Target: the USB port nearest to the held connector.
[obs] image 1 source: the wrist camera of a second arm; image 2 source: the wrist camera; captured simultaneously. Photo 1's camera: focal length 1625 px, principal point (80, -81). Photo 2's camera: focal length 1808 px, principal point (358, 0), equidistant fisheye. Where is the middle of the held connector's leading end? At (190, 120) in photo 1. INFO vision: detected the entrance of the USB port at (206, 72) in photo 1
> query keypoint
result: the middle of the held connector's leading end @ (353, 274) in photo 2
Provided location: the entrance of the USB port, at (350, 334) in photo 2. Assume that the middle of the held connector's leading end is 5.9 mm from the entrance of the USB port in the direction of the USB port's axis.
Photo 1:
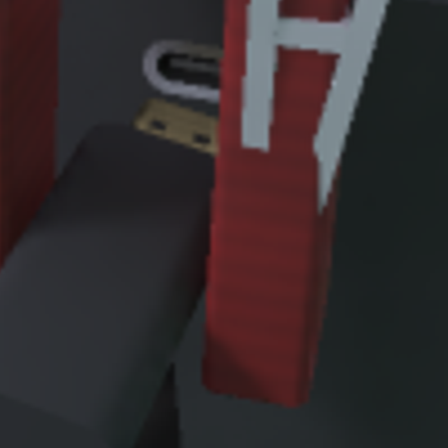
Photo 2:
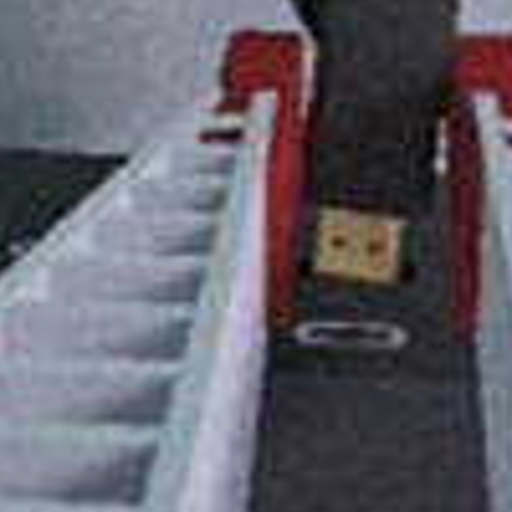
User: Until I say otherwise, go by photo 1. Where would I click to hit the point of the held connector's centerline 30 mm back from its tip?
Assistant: (52, 378)
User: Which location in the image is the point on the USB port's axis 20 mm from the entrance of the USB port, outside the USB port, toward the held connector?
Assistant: (150, 201)
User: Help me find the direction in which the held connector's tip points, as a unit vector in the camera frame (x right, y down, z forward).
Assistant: [0.36, -0.47, 0.81]
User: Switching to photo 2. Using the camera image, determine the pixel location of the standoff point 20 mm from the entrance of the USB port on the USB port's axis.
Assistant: (358, 142)
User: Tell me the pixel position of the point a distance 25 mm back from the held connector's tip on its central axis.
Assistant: (387, 25)
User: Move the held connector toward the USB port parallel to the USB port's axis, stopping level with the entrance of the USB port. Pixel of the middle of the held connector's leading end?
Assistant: (351, 329)
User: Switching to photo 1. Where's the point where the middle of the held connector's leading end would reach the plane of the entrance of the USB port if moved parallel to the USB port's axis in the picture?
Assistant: (205, 85)
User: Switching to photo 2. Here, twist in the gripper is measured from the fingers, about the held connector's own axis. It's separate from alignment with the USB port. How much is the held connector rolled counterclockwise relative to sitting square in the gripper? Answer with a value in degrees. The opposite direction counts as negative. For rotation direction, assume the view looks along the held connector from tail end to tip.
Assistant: -7.1
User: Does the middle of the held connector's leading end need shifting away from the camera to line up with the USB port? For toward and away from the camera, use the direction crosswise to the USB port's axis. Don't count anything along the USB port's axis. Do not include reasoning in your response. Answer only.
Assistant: No
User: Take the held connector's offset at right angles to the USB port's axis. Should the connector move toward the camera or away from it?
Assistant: toward
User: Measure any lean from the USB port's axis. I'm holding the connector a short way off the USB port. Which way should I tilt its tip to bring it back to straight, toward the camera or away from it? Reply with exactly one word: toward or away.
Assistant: away
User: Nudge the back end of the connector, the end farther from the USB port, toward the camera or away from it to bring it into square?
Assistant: Toward the camera
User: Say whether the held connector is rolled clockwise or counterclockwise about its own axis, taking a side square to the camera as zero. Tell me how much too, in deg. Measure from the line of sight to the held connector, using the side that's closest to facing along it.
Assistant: Hard to tell from this view: probably between 18.0 deg clockwise and 11.0 deg counterclockwise. I'd look again from closer, or from another side.
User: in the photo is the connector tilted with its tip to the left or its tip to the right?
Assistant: left
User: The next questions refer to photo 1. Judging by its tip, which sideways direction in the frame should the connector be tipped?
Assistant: Left
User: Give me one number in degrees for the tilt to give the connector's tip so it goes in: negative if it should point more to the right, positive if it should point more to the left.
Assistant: +3.2°
